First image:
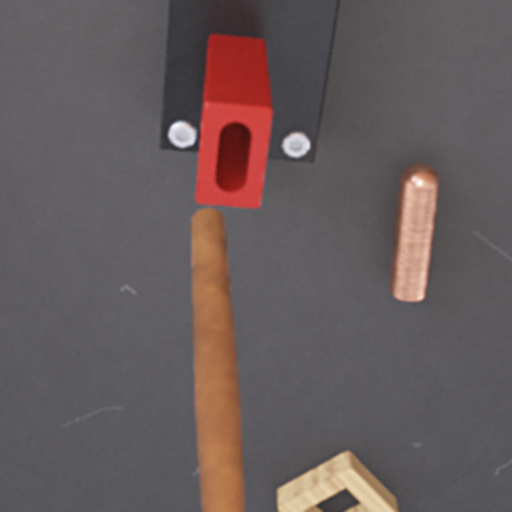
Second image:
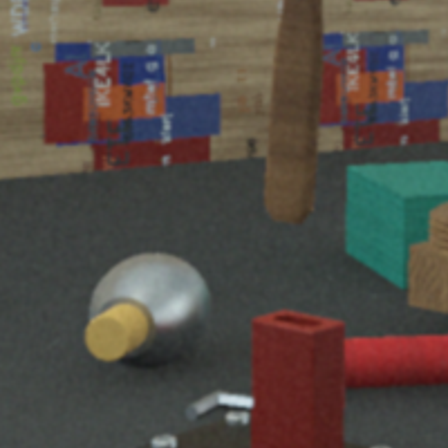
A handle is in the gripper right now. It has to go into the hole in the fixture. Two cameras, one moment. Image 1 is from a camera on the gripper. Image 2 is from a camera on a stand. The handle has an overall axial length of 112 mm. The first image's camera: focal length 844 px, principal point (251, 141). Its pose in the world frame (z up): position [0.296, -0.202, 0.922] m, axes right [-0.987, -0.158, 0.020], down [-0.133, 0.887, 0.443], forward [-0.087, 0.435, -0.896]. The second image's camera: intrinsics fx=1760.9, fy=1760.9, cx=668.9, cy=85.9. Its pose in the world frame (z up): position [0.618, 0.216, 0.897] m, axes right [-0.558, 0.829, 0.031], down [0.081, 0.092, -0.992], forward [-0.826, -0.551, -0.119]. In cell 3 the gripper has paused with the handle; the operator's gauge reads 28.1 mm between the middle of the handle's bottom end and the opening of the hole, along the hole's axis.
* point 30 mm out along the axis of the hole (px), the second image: (299, 211)
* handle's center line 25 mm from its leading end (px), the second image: (294, 128)
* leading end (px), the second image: (287, 221)
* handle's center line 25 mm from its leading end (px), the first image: (213, 331)
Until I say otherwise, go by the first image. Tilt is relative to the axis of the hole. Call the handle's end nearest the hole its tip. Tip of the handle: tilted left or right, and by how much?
Left by 3°
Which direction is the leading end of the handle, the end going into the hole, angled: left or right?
left
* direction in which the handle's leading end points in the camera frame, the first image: [-0.08, -0.47, 0.88]
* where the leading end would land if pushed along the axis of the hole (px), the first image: (211, 155)
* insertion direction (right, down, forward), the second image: [-0.03, 0.99, 0.12]
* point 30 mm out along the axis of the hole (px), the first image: (233, 240)
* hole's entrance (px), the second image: (298, 320)
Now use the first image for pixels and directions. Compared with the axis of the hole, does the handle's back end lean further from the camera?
yes
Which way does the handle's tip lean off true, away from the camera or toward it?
Toward
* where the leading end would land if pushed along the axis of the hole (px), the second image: (287, 323)
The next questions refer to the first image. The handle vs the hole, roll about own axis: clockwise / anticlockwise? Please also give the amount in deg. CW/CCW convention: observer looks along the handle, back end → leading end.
7° anticlockwise
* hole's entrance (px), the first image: (233, 157)
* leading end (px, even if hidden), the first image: (208, 232)
